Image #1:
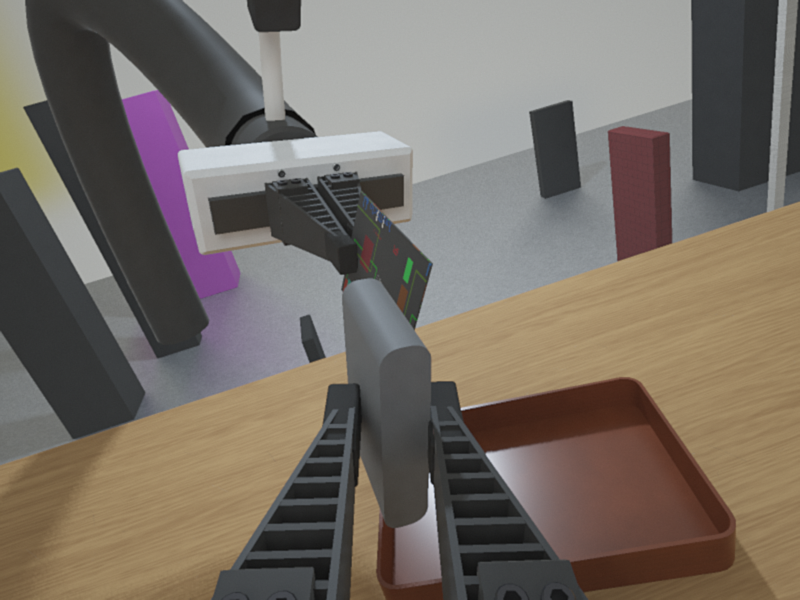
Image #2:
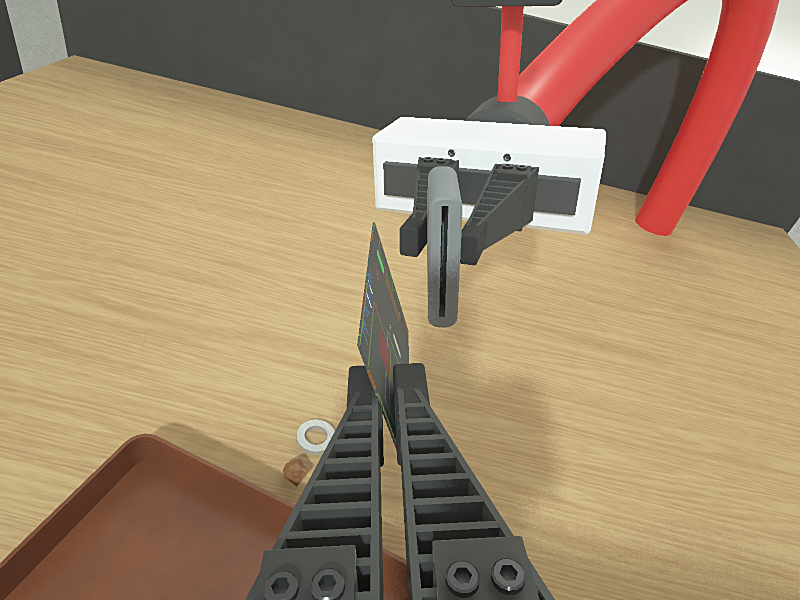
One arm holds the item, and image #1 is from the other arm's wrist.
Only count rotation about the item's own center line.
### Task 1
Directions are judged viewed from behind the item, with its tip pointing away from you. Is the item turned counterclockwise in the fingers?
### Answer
Yes

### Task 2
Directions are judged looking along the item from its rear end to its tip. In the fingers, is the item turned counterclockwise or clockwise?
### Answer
Counterclockwise

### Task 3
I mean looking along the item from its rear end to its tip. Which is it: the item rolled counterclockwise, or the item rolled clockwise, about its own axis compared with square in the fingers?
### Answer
Counterclockwise
